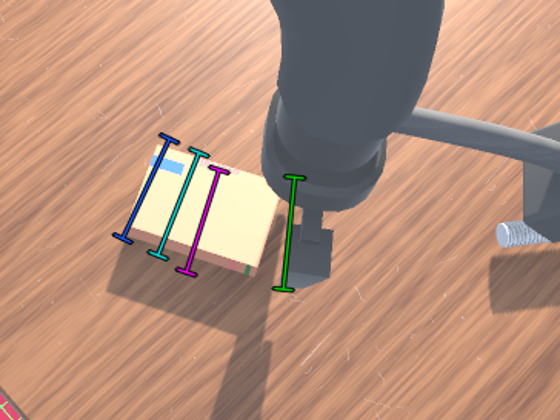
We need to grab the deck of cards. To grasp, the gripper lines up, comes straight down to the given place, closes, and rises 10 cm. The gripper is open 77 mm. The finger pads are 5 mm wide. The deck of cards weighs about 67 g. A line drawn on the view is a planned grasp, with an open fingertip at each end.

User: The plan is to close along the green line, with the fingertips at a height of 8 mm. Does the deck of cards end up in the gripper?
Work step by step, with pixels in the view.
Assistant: Open fingertips: (283, 289) and (294, 177)
Way in: clear.
Between the pads: nothing. They close 5 mm to the side of it.
Answer: No.
